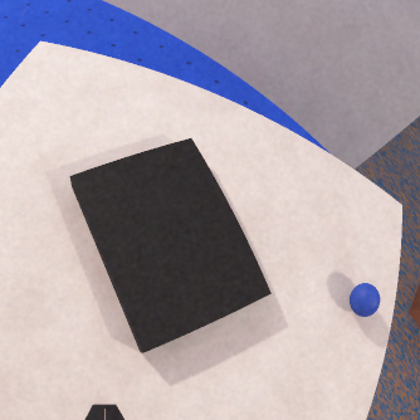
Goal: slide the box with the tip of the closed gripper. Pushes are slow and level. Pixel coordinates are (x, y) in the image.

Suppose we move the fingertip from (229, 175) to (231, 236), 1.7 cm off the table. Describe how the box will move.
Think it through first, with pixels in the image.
In the image, it goes mostly down.
The center of mass is at (169, 236).
The push's line passes right of the center of mass.
Pushing down, right of the center of mass, turns it clockwise.
Answer: It slides, and turns clockwise by about 10° (seen from above).
